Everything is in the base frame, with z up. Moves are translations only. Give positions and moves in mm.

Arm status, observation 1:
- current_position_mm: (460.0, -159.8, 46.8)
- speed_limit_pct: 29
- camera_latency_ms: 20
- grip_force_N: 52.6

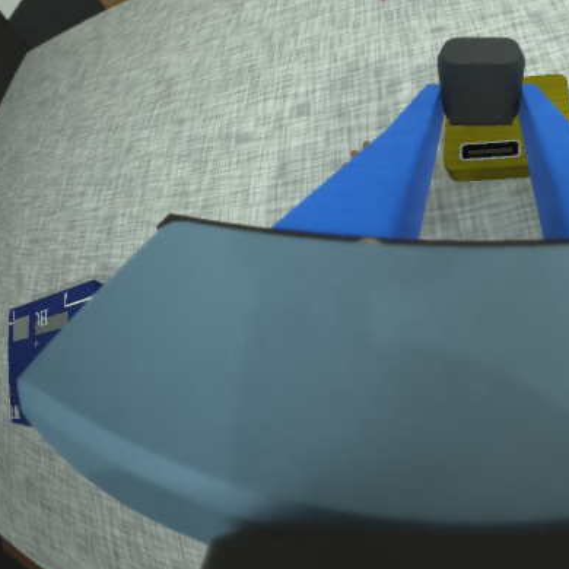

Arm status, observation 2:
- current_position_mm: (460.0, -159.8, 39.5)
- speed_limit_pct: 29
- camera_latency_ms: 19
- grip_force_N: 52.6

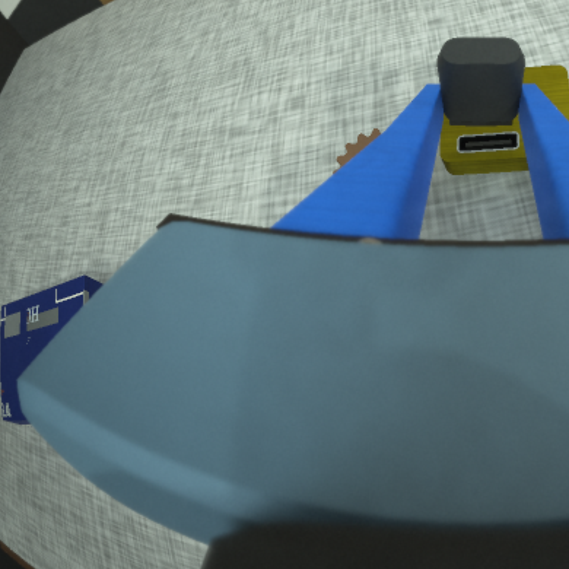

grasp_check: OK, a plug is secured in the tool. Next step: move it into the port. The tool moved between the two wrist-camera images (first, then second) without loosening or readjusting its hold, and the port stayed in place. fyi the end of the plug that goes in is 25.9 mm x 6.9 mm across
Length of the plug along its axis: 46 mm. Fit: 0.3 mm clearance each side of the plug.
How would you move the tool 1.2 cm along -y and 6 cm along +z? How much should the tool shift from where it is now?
(0.0, -12.0, 60.0)

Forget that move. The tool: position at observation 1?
(460.0, -159.8, 46.8)

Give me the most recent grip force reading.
52.6 N

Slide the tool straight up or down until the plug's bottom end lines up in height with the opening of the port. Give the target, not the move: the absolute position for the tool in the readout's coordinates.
(460.0, -159.8, 18.7)
